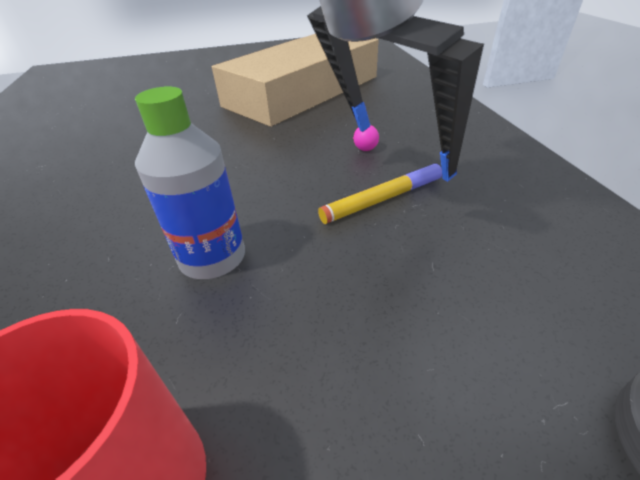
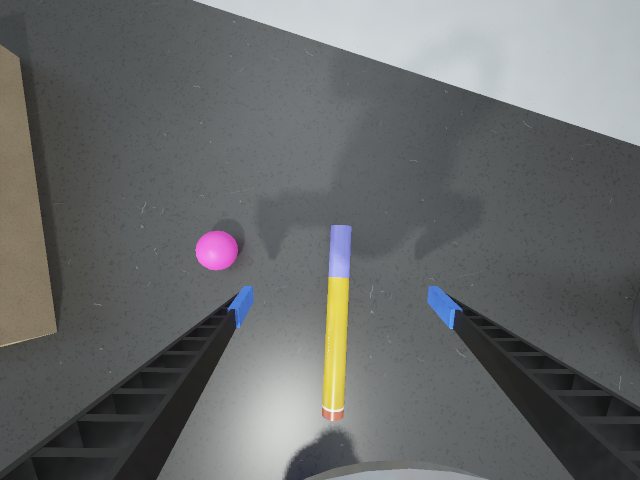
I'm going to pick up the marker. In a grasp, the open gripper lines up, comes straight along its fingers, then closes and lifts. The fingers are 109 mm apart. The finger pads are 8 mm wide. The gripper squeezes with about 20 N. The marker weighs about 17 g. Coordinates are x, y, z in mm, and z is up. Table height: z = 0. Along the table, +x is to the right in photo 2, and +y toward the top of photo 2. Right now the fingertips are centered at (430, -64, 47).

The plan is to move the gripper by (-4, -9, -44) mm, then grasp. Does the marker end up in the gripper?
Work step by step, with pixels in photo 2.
Open fingertips: (261, 301) and (400, 301)
Their height above the table: 4 mm
Way in: clear.
The fingers overlap it by 15 mm from their tips.
Width at the pads: 15 mm
Once gripped, the pads press on it head-on.
Weight: about 17 g
Center of mass: (337, 316)
The pads can hold that.
Answer: Yes
